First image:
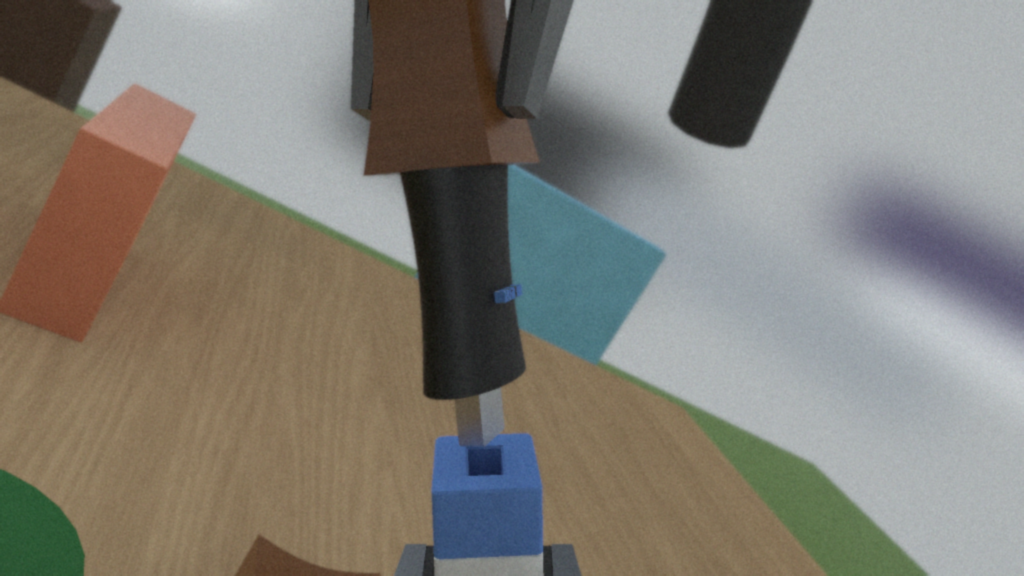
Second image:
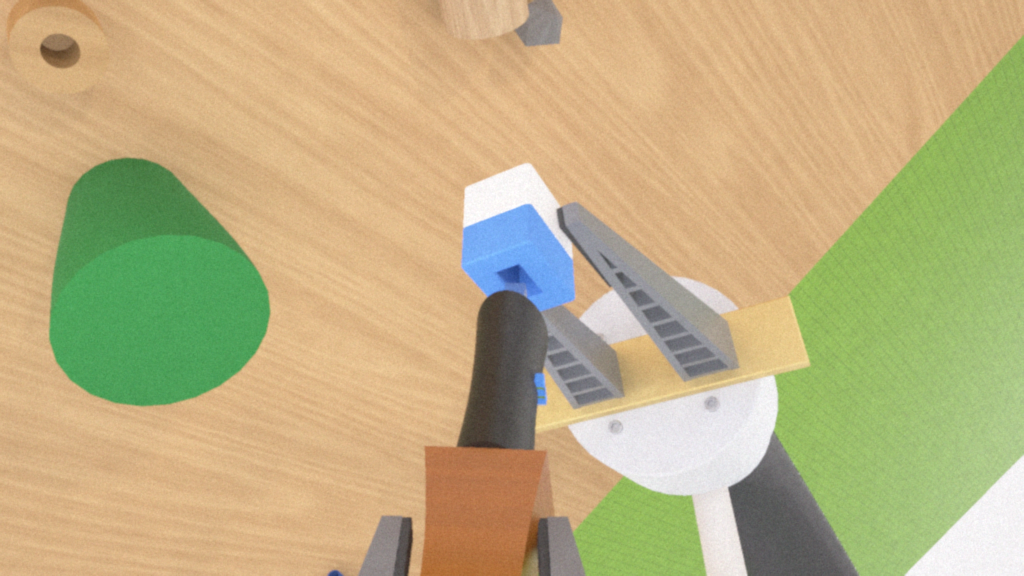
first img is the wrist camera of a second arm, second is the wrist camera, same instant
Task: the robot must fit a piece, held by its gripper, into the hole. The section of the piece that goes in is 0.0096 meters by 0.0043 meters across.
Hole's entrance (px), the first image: [485, 459]
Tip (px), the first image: [482, 437]
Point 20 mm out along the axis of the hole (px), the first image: [482, 343]
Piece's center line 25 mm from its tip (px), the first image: [467, 287]
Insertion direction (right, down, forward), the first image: [0.02, 0.98, 0.20]
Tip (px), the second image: [517, 297]
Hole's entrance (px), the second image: [519, 283]
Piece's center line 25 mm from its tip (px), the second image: [504, 394]
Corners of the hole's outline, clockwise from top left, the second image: [495, 273], [519, 265], [542, 294], [519, 301]
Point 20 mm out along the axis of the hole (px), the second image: [520, 360]
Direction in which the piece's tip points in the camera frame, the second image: [0.10, -0.73, 0.67]
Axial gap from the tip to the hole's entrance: 3.8 mm
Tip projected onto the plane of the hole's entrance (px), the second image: [517, 283]
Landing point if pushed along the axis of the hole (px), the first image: [483, 459]
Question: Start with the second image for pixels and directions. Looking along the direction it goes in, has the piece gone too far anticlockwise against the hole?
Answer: No
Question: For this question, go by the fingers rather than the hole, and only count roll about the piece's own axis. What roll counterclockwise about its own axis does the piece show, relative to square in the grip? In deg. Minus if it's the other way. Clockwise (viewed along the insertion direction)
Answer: 6
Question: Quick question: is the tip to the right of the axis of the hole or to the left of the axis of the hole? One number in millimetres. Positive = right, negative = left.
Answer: -0.4
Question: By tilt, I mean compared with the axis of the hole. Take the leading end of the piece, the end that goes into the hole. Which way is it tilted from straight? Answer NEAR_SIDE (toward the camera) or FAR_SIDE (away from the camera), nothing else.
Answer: FAR_SIDE
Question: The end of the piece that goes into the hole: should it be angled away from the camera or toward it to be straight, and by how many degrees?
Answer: Toward the camera, 3°
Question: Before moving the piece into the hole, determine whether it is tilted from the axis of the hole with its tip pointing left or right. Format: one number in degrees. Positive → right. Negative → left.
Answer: 6
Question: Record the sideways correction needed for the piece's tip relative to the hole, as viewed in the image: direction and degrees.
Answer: Left, 6°
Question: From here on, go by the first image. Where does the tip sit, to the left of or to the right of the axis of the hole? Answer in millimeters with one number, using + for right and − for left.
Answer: -0.4
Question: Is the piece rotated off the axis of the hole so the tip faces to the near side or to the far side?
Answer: Near side
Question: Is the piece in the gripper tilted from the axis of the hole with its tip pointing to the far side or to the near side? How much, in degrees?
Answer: 5° to the near side
